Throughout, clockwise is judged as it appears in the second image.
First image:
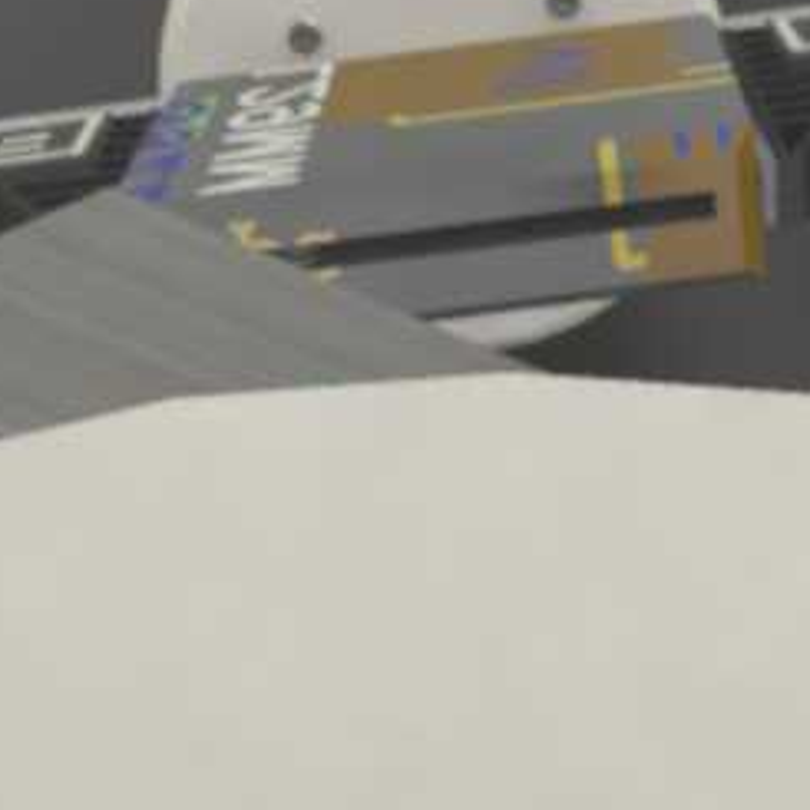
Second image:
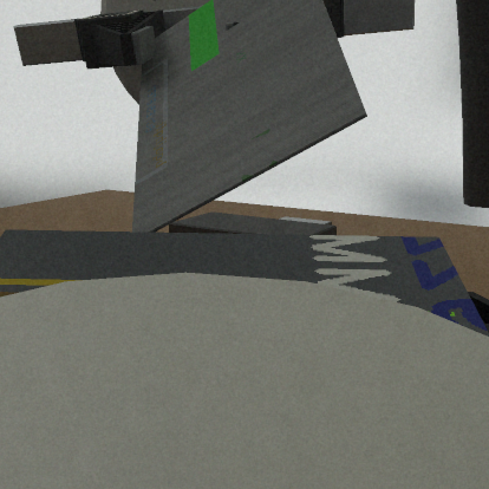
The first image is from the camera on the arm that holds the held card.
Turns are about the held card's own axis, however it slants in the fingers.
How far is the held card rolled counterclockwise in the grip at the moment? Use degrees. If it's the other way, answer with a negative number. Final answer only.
25

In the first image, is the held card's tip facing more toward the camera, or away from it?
away

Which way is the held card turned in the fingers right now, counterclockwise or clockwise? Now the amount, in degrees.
25 degrees counterclockwise
